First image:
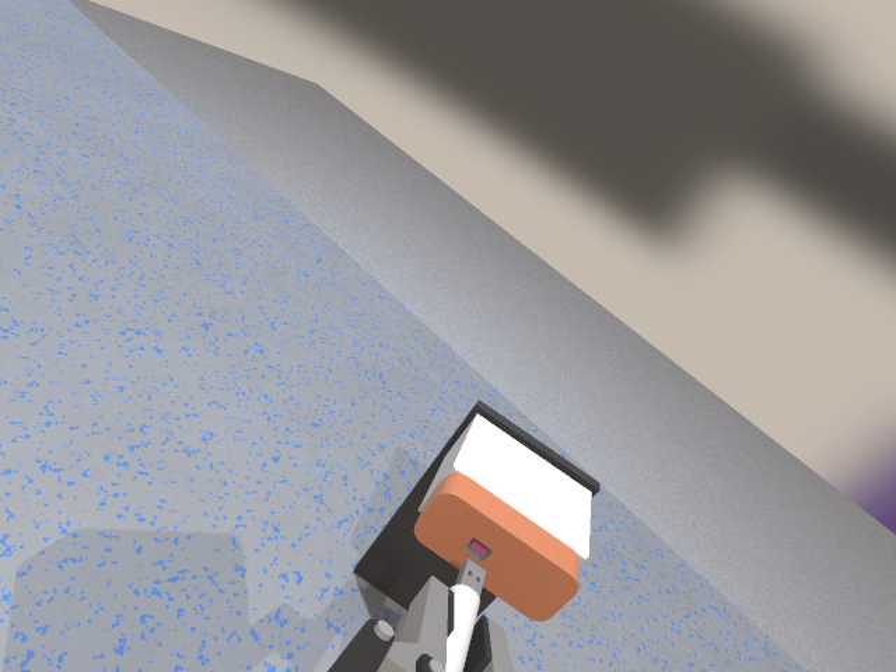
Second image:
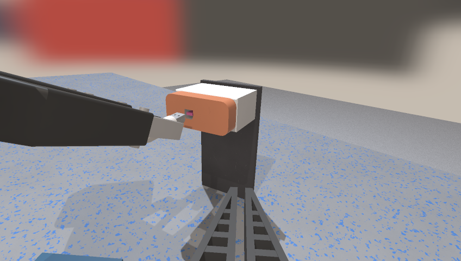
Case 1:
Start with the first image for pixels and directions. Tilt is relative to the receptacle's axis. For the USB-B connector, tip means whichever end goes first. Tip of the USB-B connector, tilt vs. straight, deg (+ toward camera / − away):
2.6°
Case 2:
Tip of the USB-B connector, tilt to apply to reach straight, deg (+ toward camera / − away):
-2.6°
